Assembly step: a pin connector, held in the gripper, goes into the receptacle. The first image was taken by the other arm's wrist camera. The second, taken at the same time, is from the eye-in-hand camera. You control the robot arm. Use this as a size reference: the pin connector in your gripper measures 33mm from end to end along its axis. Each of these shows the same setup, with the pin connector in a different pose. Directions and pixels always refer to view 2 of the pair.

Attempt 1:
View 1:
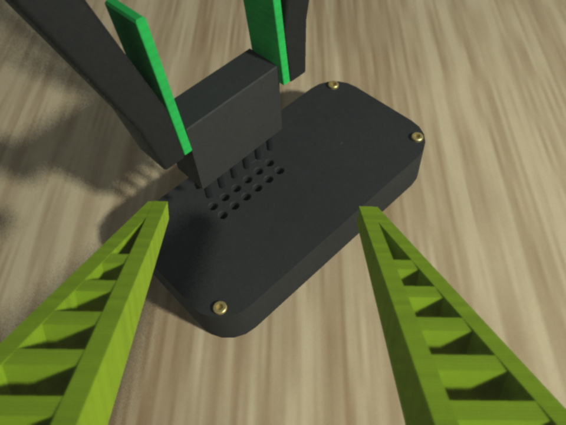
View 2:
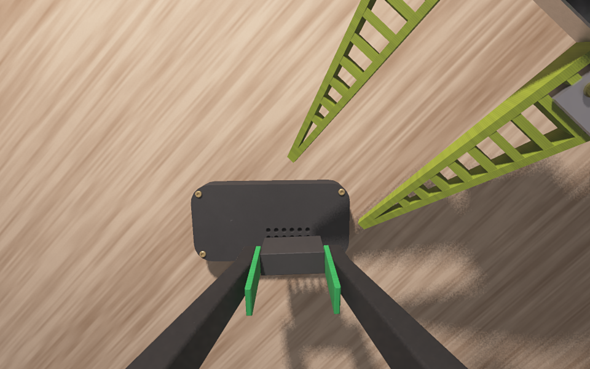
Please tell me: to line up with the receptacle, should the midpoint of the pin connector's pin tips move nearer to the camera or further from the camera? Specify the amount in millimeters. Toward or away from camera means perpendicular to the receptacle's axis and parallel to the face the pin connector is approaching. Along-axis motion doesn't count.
0.6 mm further

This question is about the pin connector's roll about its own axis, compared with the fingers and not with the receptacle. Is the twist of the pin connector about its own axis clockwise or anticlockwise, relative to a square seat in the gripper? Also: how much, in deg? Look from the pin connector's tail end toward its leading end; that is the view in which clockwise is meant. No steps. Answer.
1.5° anticlockwise

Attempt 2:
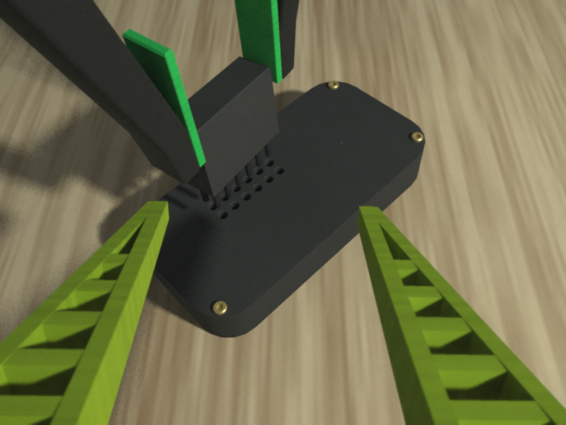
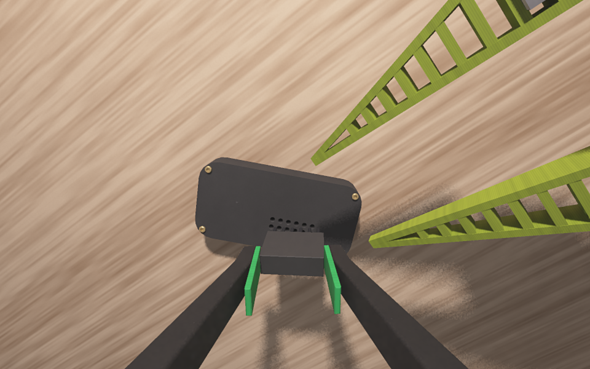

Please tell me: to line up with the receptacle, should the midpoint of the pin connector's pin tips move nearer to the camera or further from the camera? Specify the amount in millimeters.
1.3 mm further

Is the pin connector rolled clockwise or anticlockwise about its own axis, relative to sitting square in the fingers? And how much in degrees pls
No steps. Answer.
0.4° anticlockwise

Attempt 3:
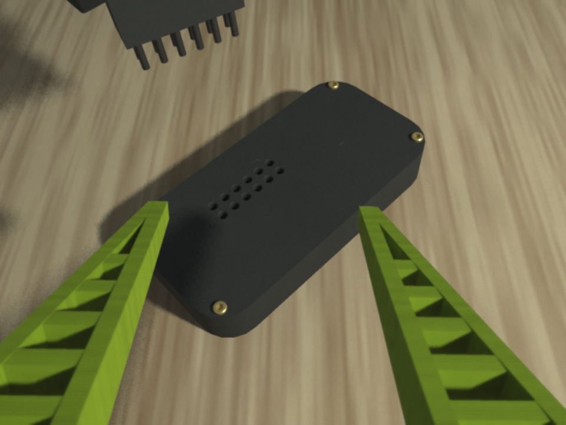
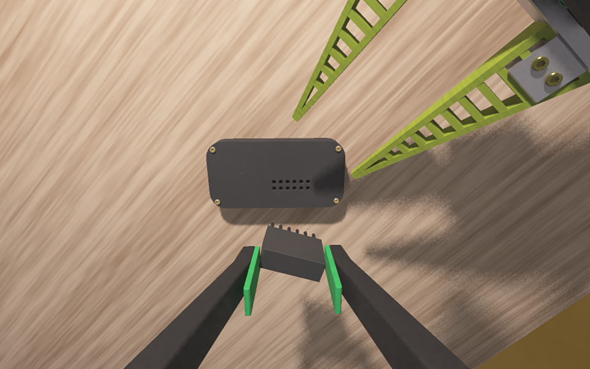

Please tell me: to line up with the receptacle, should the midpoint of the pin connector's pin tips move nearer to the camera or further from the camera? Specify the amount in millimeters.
13.9 mm nearer

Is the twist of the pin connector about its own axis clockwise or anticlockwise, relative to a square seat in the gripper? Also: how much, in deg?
17.8° clockwise

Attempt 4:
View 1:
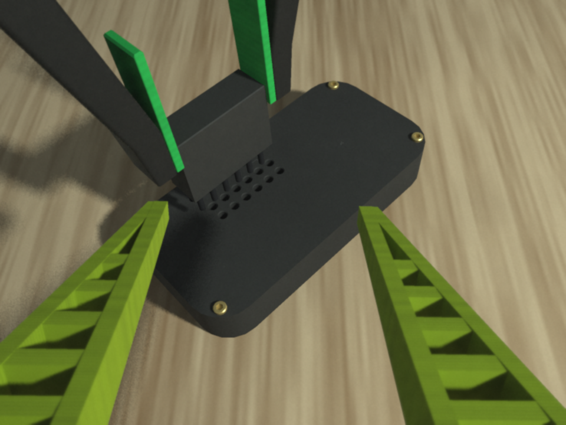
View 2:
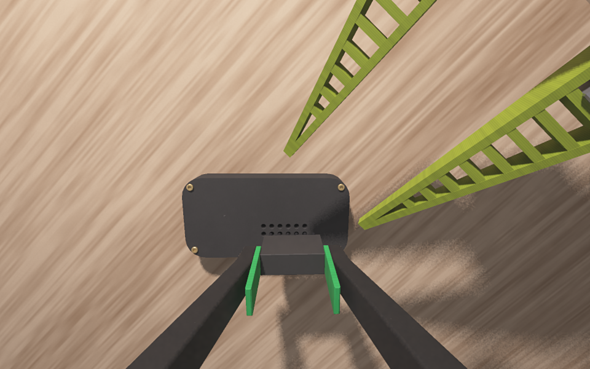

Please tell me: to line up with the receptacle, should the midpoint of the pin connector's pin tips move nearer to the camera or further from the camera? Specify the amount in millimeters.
2.5 mm nearer

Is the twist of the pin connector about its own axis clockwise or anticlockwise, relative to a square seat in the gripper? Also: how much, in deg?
0.0°

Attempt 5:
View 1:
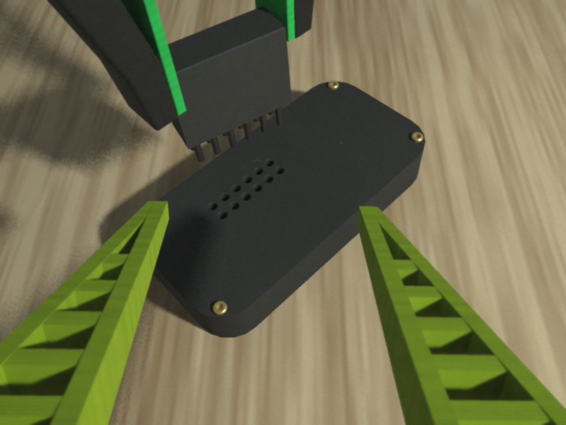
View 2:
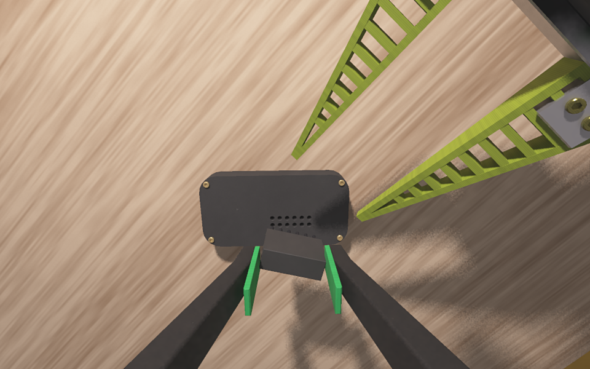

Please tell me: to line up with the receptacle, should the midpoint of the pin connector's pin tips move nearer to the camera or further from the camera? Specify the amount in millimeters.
1.9 mm further

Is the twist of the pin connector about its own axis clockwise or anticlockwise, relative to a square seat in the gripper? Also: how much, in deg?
13.8° clockwise

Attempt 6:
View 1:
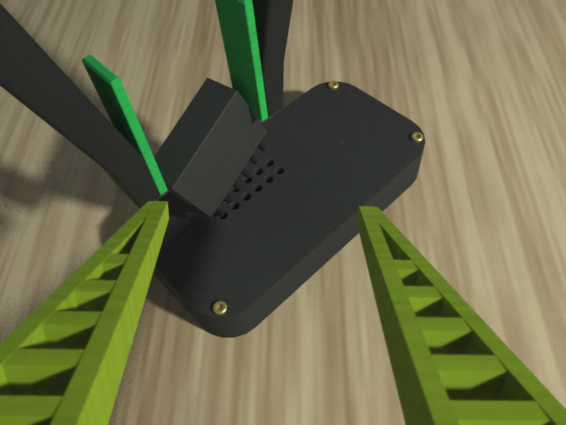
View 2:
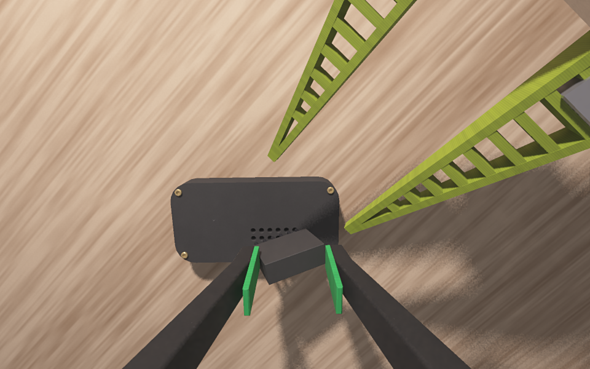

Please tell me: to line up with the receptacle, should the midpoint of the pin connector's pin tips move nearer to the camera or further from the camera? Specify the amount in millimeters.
0.9 mm nearer

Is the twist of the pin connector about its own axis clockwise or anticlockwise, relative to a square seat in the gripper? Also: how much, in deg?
10.2° anticlockwise
